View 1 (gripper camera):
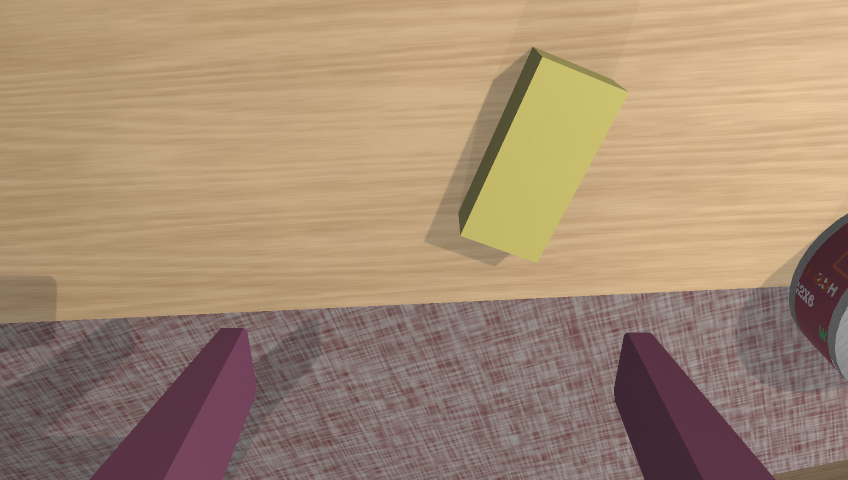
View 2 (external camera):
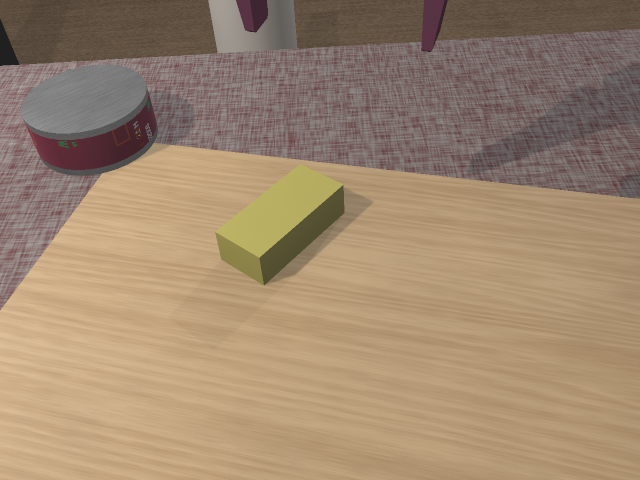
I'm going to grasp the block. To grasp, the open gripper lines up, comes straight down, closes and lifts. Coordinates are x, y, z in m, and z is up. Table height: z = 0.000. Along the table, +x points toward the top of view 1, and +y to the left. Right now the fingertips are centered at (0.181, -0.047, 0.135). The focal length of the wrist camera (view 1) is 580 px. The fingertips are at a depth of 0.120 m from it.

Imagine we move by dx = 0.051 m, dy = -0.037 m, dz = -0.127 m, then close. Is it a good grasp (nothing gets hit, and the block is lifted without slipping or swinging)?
No.

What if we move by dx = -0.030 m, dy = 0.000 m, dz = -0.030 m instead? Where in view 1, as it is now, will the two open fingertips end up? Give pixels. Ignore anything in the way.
(296, 377) and (572, 380)

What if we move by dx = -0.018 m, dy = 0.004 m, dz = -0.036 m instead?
(282, 329) and (557, 332)

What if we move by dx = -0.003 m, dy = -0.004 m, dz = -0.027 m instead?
(299, 300) and (601, 303)

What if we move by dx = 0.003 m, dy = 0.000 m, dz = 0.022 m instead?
(213, 423) and (657, 429)

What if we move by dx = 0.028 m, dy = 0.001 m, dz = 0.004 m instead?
(217, 247) and (641, 251)

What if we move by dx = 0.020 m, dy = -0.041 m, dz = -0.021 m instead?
(450, 230) and (793, 232)

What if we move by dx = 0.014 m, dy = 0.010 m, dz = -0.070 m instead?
(277, 177) and (527, 179)
